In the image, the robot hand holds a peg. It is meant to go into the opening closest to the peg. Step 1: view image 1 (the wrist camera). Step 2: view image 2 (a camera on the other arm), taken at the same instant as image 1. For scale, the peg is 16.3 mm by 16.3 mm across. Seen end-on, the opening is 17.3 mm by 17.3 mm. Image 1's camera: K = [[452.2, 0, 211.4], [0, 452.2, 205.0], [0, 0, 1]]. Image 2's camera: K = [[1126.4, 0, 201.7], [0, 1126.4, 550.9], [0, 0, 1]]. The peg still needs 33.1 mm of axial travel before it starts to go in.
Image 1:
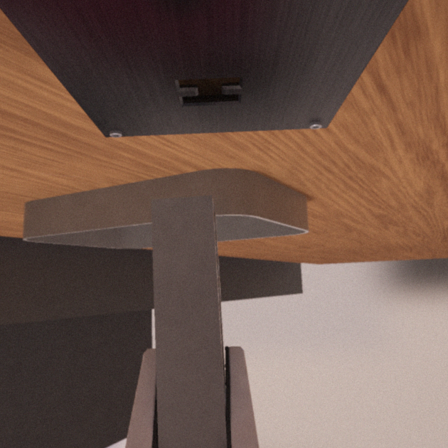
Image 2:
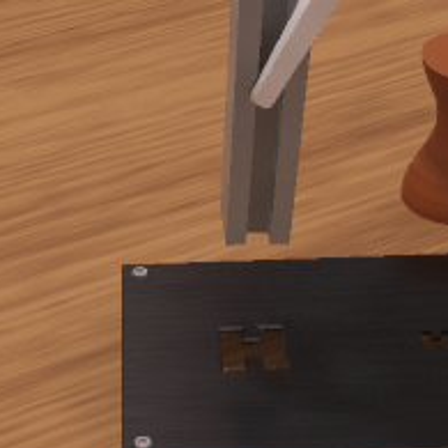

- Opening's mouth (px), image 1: (210, 92)
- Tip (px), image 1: (185, 203)
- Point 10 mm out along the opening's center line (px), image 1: (211, 125)
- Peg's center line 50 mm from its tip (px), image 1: (193, 392)
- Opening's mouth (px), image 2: (252, 347)
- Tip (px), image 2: (254, 225)
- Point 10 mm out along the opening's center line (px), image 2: (253, 317)
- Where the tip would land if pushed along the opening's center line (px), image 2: (251, 328)
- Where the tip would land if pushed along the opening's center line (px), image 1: (182, 93)
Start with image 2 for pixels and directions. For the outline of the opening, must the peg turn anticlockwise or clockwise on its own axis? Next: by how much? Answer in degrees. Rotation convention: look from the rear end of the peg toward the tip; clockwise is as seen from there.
Clockwise, 2°
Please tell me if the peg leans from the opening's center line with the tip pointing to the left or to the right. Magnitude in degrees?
Left, 2°
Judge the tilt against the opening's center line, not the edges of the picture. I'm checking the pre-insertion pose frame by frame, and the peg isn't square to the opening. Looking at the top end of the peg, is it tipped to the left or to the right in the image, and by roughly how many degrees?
To the right, about 2°
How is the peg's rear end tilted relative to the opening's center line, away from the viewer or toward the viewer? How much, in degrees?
Toward, 1°
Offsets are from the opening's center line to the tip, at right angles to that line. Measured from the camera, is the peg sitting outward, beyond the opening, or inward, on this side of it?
Outward
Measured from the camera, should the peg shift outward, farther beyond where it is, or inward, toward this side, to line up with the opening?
Inward
